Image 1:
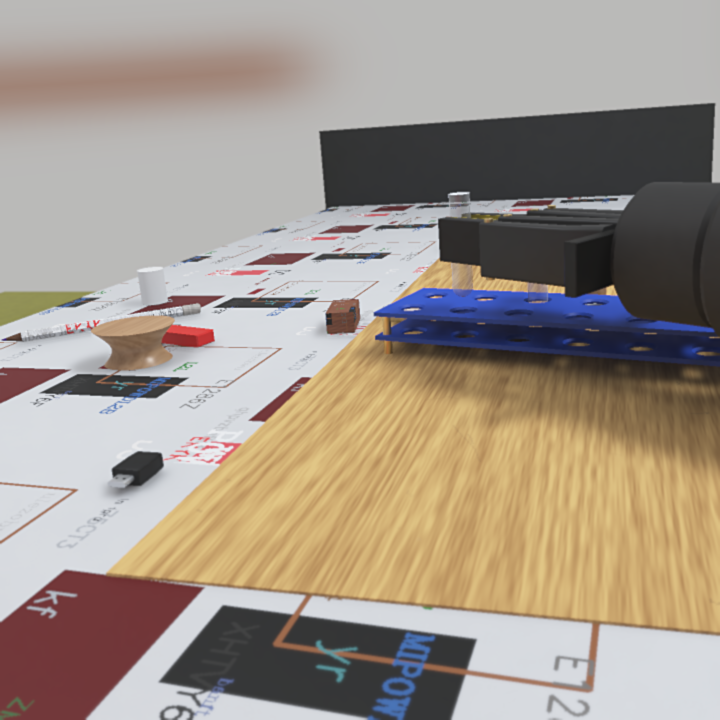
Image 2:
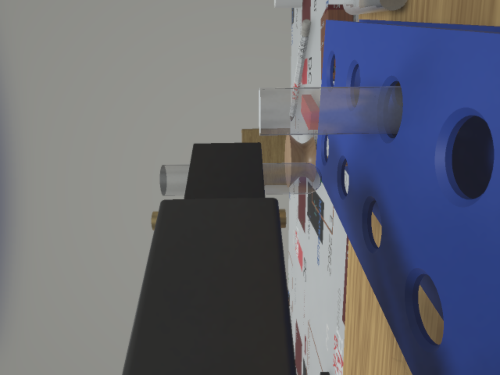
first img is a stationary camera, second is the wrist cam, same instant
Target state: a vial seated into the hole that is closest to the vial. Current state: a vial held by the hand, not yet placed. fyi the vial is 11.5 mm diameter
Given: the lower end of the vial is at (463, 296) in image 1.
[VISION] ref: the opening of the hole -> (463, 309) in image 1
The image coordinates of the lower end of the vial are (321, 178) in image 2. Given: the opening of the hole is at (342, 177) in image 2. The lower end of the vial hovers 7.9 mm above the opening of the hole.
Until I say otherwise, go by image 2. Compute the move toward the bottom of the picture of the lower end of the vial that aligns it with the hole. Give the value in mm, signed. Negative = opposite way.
-0.1
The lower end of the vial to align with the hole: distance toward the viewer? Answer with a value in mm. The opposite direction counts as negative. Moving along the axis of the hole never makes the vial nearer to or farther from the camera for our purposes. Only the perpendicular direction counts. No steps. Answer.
0.0
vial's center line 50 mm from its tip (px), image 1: (459, 208)
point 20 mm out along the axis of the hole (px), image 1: (462, 275)
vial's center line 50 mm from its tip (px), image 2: (185, 180)
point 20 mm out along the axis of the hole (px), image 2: (288, 178)
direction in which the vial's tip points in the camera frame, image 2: [1.00, -0.01, 0.01]
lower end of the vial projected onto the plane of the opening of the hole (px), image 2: (342, 177)
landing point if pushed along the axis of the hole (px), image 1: (463, 309)
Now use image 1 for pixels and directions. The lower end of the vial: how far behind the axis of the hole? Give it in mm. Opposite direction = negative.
-0.1
